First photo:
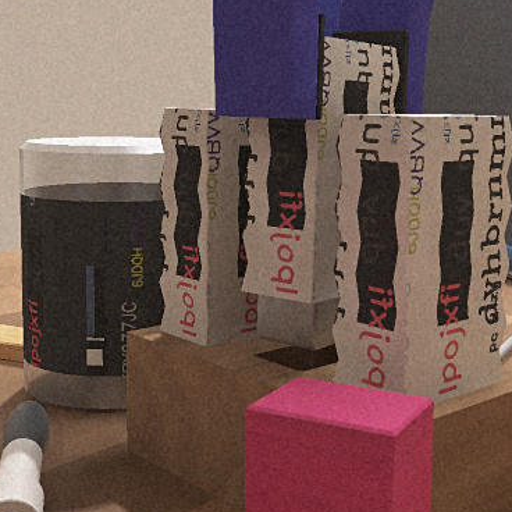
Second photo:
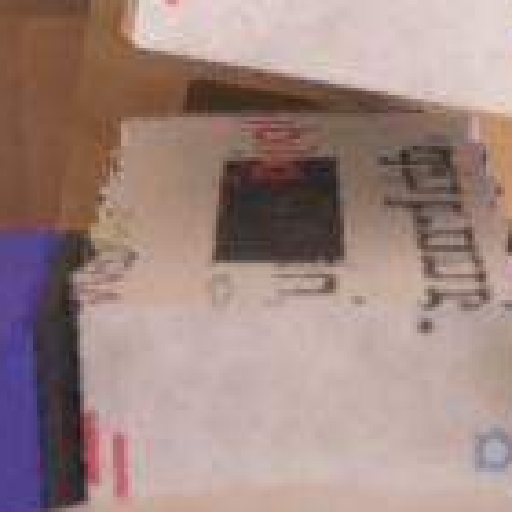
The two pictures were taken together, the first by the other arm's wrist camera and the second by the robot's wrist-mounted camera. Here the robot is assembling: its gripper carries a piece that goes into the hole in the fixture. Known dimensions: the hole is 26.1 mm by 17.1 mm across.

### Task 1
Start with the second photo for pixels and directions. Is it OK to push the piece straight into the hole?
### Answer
Not yet. Turn the piece 11.4 degrees clockwise, as seen from its rear end. Then slide it straight in.
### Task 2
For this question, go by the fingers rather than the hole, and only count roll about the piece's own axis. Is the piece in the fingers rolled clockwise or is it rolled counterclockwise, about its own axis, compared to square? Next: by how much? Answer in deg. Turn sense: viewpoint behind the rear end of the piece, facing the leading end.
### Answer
0.0 degrees
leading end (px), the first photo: [317, 334]
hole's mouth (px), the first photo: [317, 352]
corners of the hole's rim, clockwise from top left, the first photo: [251, 355], [331, 336], [382, 350], [301, 371]
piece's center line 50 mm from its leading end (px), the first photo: [324, 120]
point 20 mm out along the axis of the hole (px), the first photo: [319, 268]
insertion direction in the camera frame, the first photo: [-0.02, 0.99, 0.12]
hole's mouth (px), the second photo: [300, 180]
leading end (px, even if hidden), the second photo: [300, 188]
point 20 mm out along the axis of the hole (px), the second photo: [296, 233]
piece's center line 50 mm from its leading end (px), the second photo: [303, 348]
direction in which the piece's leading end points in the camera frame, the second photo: [-0.01, -0.33, 0.95]
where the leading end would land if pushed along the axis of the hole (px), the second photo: [301, 178]
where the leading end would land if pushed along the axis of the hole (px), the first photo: [316, 352]
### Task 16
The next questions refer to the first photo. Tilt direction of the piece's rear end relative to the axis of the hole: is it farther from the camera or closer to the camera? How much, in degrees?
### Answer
farther, 1.2 degrees
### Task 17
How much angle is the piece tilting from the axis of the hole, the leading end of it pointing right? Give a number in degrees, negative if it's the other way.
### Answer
-1.0
